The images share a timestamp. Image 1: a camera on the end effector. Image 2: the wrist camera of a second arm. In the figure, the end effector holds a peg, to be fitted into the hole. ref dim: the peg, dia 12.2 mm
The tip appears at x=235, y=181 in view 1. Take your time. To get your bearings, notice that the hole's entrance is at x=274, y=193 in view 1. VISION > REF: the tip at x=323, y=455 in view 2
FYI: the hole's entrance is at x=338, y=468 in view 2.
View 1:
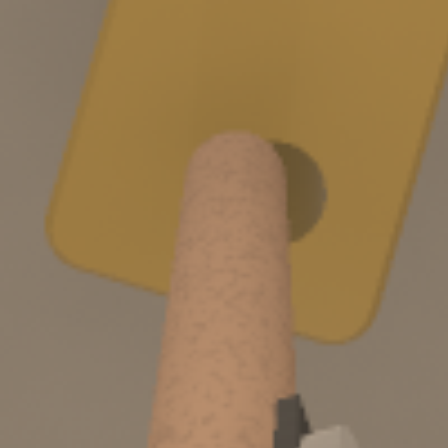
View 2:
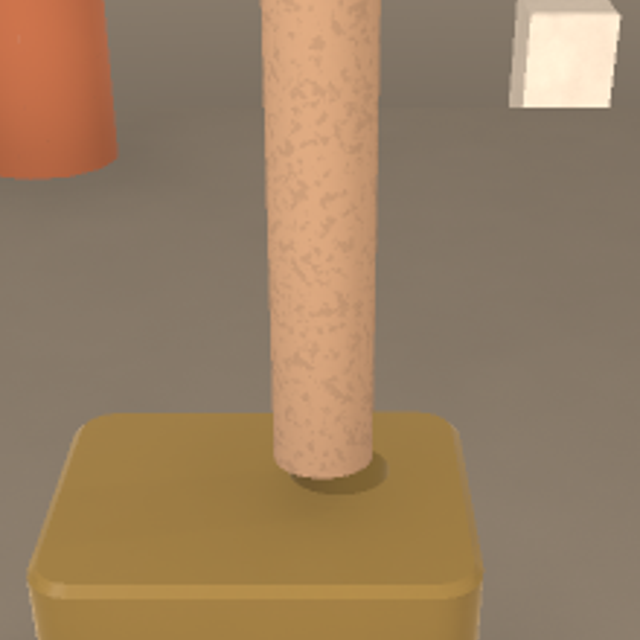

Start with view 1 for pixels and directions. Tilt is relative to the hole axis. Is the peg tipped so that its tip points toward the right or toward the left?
Its tip points toward the left.
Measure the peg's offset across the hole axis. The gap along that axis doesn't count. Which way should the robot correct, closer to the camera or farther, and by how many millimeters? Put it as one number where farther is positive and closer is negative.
+2.8 mm
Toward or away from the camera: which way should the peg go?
Away from the camera
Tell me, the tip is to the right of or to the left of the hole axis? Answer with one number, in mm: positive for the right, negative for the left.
-5.0
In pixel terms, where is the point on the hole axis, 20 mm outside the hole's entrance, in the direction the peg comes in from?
x=267, y=265
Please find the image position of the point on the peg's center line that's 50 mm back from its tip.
x=224, y=420
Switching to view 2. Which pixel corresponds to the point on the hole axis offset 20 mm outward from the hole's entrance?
x=339, y=325
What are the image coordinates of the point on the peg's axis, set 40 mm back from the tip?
x=321, y=120
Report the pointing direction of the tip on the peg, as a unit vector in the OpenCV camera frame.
[0.02, 0.85, 0.53]
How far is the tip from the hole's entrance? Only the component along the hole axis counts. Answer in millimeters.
5.1 mm
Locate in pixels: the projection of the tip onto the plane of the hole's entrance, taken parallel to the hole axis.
x=323, y=490
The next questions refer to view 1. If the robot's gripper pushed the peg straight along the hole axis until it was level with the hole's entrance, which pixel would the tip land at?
x=238, y=165
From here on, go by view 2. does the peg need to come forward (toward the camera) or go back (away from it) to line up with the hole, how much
back, 5.3 mm
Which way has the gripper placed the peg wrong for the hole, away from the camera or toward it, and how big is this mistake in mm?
Toward the camera, 5.3 mm.
